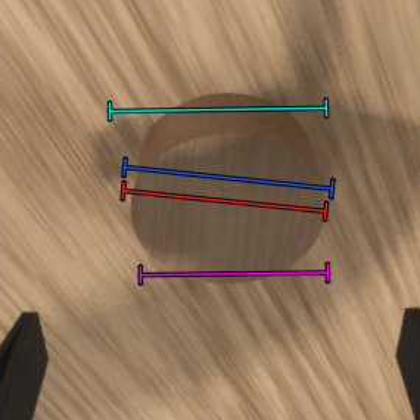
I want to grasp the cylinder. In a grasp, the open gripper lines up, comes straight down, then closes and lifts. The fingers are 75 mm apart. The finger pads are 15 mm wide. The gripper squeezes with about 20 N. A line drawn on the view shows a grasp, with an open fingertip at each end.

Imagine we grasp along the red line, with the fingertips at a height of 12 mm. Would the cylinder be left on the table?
No
